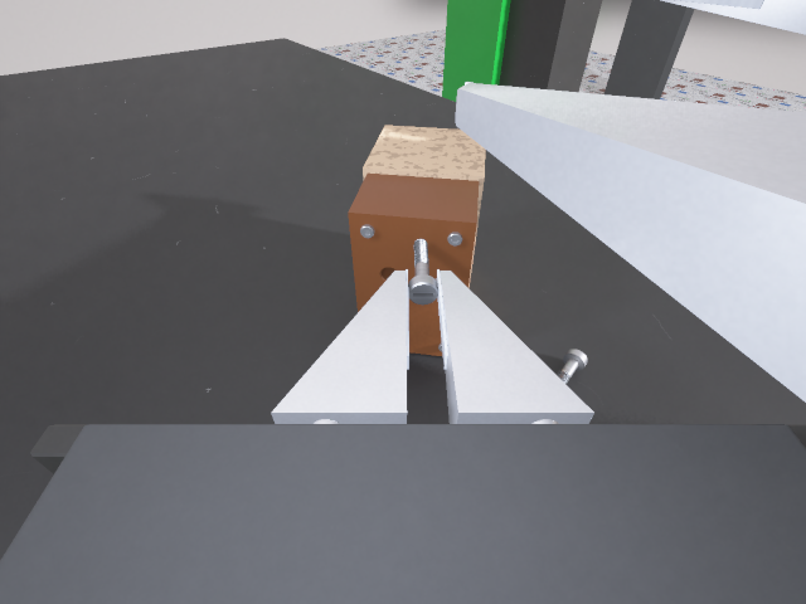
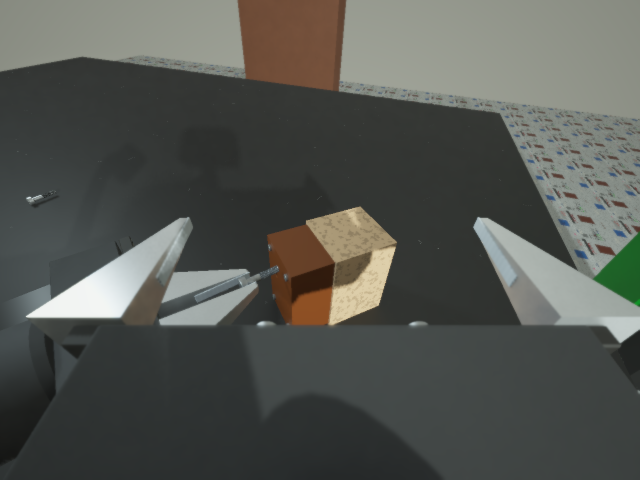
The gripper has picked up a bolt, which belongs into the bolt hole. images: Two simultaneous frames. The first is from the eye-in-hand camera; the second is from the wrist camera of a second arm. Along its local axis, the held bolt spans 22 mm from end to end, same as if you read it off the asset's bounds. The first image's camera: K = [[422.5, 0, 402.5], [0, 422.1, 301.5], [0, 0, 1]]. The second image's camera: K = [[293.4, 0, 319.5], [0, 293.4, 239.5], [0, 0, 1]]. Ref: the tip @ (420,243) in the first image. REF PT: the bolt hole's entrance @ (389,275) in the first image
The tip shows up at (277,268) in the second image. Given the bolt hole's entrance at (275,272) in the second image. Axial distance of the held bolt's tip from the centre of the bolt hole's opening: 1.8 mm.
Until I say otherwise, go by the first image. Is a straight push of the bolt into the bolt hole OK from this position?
Not yet. Swing the bolt's rear end 9 degrees to the left, pivoting on its tip. Shift the bolt 6.7 mm to the left and 15.7 mm away from the viewer. Then slide it straight in.

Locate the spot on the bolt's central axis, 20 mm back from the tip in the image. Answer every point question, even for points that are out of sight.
(423,289)

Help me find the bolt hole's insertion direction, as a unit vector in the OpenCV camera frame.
[0.15, -0.66, 0.73]

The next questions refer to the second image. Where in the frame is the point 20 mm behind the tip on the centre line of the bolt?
(244,284)

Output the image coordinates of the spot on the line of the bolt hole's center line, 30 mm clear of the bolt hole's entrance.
(226,288)

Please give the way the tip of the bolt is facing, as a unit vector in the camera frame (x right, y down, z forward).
[0.81, -0.36, 0.46]

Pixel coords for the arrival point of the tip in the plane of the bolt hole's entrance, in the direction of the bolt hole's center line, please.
(280,267)

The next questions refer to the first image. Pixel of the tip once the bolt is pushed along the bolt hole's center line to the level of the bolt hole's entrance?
(421,240)

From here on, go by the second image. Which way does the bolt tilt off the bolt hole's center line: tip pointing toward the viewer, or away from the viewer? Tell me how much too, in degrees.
Away, 6 degrees

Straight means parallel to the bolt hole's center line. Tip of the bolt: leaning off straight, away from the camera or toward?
Away
